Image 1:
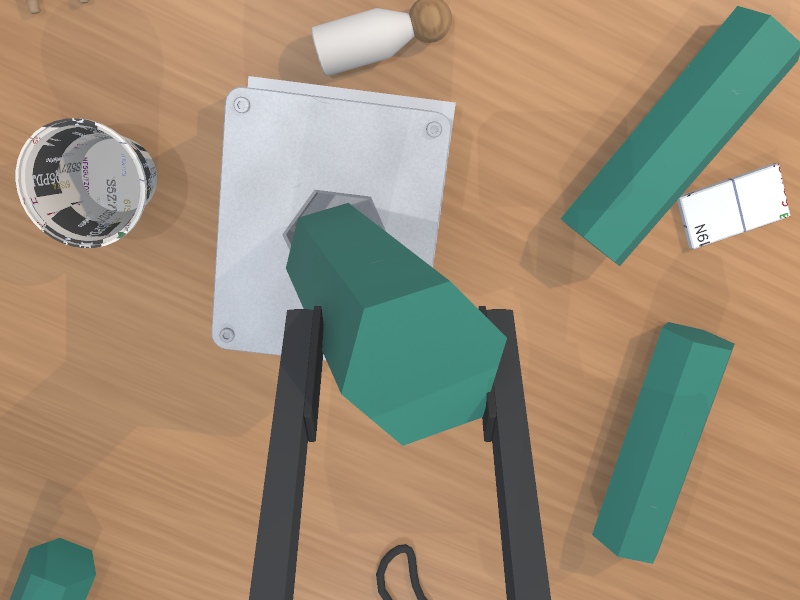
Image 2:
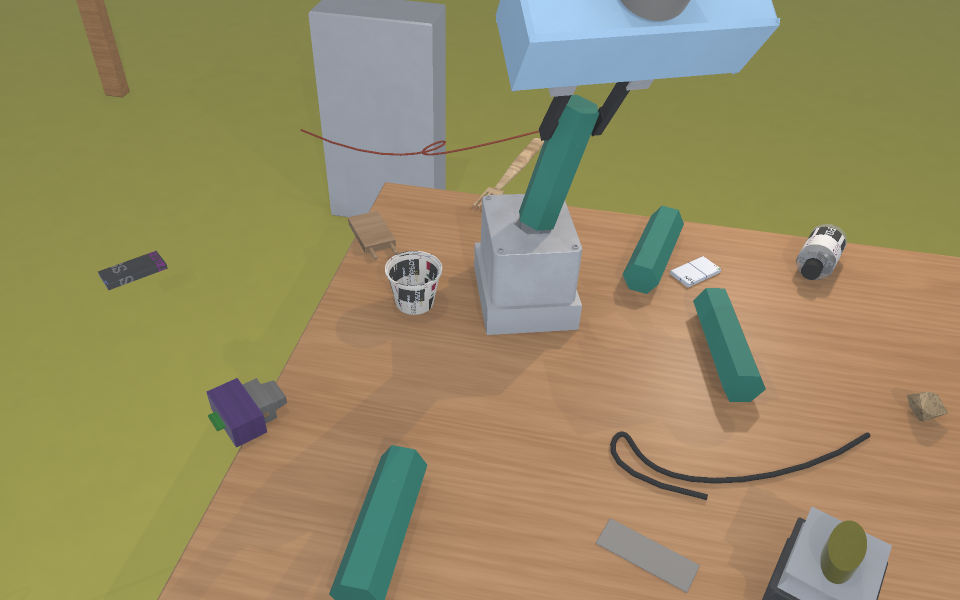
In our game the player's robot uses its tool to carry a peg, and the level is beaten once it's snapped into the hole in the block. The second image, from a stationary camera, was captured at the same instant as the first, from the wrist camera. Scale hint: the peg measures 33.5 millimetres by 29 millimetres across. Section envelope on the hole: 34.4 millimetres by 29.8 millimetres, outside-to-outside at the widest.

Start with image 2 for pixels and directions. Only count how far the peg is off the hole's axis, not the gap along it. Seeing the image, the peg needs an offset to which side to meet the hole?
The left
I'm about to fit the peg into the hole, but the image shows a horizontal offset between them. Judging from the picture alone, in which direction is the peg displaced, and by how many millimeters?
Right, 0.6 mm.
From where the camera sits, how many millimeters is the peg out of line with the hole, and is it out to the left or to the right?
0.6 mm, to the right
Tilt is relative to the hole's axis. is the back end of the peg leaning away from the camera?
yes
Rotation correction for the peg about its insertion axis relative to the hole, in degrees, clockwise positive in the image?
+22
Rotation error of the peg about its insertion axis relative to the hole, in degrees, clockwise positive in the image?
-22
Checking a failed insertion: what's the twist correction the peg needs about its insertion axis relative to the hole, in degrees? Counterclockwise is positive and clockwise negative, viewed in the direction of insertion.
-22°
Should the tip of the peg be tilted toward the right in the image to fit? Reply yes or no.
yes
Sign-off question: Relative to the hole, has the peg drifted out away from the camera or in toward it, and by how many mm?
In toward the camera, 2.9 mm
